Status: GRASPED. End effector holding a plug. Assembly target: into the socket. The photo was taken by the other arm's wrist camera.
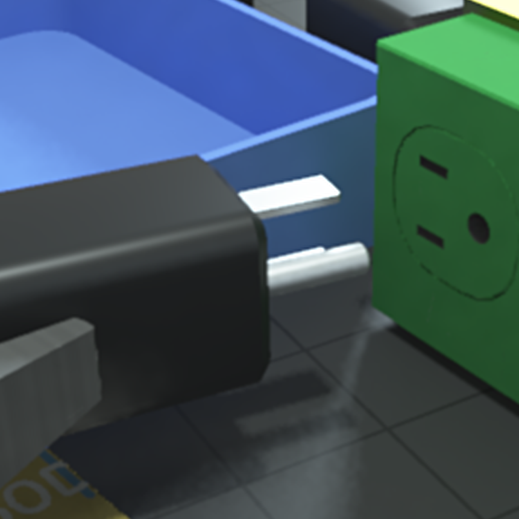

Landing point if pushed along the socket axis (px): (445, 201)
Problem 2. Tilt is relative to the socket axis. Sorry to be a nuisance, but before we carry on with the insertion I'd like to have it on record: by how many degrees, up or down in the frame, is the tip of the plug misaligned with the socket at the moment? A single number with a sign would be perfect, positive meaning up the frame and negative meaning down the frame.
-7.9°
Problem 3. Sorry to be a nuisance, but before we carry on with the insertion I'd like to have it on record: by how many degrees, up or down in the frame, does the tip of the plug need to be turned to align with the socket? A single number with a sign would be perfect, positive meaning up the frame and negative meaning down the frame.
+7.9°
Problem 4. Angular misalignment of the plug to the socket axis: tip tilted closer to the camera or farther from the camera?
Closer
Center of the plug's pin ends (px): (346, 240)
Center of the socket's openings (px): (453, 214)
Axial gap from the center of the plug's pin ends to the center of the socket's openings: 20.4 mm
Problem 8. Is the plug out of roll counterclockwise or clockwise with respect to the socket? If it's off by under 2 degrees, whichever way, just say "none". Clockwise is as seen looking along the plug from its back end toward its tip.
none
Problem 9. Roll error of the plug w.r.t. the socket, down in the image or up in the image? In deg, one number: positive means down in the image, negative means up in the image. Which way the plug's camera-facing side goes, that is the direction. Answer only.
0.0
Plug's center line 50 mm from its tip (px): (17, 315)
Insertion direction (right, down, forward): [0.76, -0.34, 0.55]
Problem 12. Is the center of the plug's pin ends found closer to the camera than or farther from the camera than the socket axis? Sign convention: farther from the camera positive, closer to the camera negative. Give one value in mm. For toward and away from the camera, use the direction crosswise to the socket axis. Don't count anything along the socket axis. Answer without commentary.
0.6
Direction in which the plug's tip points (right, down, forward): [0.89, -0.23, 0.40]
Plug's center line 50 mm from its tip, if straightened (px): (49, 356)
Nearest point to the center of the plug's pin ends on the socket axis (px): (354, 253)
